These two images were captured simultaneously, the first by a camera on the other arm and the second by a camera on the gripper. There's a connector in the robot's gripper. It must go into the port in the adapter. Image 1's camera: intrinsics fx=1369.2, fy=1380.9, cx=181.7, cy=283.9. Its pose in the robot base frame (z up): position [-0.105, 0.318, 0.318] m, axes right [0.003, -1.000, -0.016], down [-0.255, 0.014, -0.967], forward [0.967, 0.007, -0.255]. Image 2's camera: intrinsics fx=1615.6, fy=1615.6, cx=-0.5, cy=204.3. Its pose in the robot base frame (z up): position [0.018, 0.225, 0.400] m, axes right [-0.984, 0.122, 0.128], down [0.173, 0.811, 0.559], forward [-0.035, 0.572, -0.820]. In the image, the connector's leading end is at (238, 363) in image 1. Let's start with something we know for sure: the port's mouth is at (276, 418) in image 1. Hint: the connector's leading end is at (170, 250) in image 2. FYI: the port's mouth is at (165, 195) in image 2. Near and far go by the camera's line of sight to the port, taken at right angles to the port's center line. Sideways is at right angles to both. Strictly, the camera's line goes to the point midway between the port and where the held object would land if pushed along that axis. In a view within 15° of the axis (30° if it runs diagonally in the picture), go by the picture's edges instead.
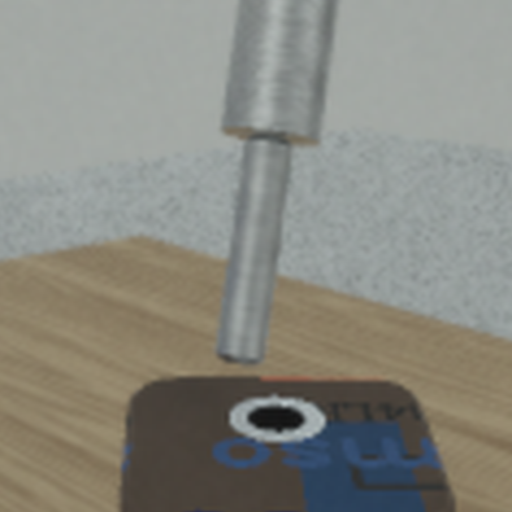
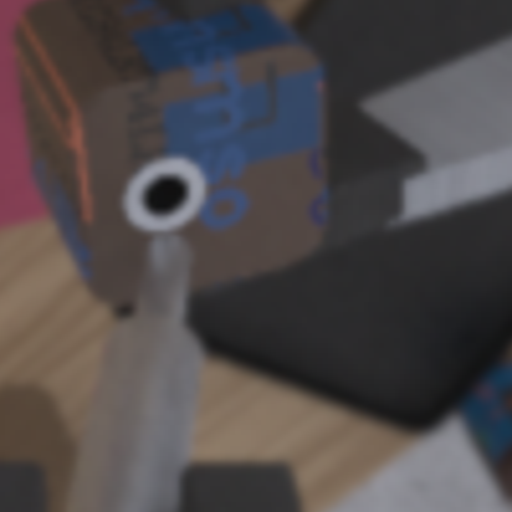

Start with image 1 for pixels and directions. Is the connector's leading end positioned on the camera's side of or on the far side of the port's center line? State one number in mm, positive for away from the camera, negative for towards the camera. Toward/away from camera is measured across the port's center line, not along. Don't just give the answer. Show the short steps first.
Image 1: tip at (238, 363), port at (276, 418)
Image 2: tip at (170, 250), port at (165, 195)
Let g be the gap along the axis, d the offset away from image 1's camera, and s the offset to the right in image 1
s ≈ -3.1 mm
In image 1 it looks 4.2 mm out along the axis: 0.89 g + 0.45 d + 0.01 s = 4.2
In image 2 it looks -2.3 mm across the axis (right is positive): -0.9 d + 0.43 s = -2.3
Solving: g = 4.2 mm, d = 1.1 mm
Final answer: 1.1
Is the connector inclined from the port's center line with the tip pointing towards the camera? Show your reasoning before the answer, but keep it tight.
If it were straight, the connector would be seen about 65° from end-on
It's seen about 89° from end-on
Its tail end leans 89 - 65 = 24° away from the camera, so its tip points towards the camera
Final answer: Yes
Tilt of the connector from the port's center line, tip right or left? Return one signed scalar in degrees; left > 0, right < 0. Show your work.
Tip at (238, 363)
20 mm back along its center line: (273, 112)
If it were straight, that would be at (242, 114)
The difference has a component of 30.1 px right
At about 13.05 px/mm, that's 30.1 / 13.05 = 2.3 mm
Its tail end leans asin(2.3 / 20) = 7° that way, so its tip points left
Final answer: 7
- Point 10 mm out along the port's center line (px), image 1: (280, 301)
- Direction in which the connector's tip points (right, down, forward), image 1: [-0.14, 0.99, -0.03]
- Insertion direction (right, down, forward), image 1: [0.00, 0.93, 0.36]
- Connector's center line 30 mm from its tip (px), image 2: (136, 443)
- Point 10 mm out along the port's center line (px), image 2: (202, 254)
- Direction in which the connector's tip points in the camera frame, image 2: [0.17, -0.45, 0.87]
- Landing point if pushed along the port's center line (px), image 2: (155, 225)
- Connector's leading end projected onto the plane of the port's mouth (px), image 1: (237, 412)
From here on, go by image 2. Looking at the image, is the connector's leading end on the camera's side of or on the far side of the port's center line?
Far side
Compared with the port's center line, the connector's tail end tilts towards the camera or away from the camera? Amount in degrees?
Towards, 16°
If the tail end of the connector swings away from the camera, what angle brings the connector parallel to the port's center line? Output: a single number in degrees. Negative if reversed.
16
